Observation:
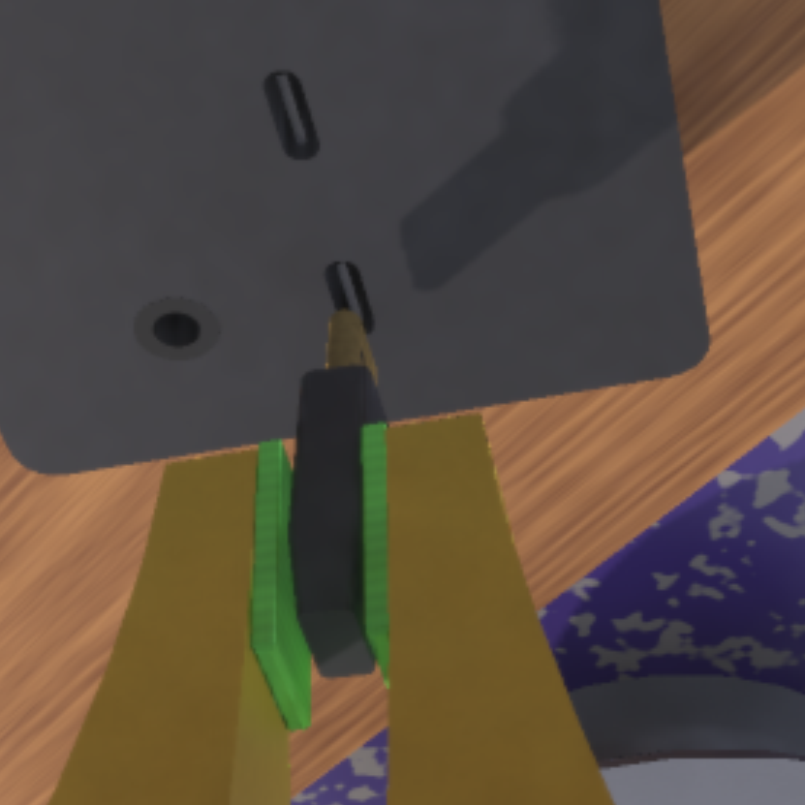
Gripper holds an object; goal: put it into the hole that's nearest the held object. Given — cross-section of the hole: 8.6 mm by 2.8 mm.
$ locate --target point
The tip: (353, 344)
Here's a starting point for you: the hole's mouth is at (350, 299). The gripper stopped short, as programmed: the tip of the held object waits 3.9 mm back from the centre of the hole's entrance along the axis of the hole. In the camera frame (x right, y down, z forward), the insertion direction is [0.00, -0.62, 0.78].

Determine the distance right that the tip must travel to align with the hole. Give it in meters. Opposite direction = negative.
-0.0002

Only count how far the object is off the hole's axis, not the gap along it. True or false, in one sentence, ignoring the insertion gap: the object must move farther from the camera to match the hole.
False, it must not move farther from the camera.

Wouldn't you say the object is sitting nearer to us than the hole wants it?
No

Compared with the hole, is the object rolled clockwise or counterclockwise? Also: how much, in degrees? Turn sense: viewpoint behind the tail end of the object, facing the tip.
0 degrees

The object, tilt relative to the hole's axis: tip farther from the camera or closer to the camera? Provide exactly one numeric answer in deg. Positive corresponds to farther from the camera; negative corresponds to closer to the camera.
-1

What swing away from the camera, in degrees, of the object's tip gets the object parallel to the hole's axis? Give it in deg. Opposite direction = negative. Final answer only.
1

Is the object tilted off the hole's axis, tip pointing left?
no

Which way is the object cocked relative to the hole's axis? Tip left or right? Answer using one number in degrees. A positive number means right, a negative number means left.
3

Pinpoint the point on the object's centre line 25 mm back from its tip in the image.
(338, 606)

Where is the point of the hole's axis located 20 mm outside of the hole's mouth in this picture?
(352, 490)

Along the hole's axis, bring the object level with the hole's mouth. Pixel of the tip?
(353, 310)

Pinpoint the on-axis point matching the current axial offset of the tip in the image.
(350, 333)
